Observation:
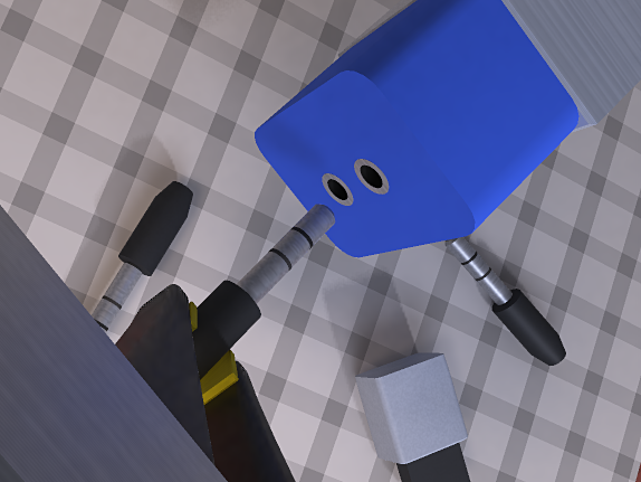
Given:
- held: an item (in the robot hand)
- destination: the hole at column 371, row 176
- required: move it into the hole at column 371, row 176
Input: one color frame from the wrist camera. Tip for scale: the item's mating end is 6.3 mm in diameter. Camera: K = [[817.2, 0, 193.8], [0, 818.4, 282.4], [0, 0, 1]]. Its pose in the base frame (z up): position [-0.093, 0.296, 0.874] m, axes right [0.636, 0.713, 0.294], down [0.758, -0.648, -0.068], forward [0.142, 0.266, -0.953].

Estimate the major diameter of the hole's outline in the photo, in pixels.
29 px

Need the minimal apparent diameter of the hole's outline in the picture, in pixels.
15 px

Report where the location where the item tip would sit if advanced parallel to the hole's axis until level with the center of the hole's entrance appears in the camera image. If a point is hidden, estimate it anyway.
[357, 183]

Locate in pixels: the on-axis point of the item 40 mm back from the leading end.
[211, 330]

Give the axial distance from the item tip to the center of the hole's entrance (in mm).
11 mm

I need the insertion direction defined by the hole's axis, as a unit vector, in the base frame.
[0.00, 1.00, 0.00]

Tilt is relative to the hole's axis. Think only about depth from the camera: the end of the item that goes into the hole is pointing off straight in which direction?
Away from the camera

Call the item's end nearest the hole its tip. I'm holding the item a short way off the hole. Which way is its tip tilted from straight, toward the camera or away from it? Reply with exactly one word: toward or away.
away

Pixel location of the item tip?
[327, 211]

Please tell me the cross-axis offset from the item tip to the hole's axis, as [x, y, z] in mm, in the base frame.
[-0.4, 0.0, 7.1]

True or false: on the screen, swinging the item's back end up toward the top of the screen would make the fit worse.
False

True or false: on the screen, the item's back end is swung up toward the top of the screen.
False

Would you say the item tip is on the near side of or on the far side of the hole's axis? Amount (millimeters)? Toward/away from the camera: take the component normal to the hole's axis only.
far side, 7 mm

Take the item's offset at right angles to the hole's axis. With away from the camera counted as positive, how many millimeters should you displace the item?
-7 mm

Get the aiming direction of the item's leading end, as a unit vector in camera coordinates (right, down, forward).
[0.68, -0.67, 0.29]
